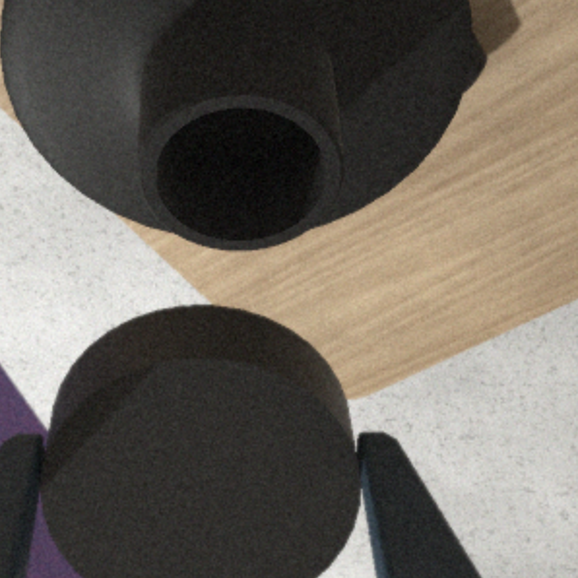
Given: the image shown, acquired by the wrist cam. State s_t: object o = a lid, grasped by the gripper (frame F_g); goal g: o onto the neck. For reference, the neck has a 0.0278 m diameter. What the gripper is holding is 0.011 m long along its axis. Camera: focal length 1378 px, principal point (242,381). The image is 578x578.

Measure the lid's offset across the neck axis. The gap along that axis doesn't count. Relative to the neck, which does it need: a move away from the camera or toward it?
away
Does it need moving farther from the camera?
Yes.
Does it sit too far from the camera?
No.
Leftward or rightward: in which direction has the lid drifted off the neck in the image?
Leftward
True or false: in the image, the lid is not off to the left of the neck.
False
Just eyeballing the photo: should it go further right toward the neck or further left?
It should go further right.
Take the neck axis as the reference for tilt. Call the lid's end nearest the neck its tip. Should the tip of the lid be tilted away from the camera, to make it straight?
No
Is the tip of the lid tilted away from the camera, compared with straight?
Yes
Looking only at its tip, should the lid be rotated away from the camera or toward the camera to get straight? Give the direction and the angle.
Toward the camera, 17°
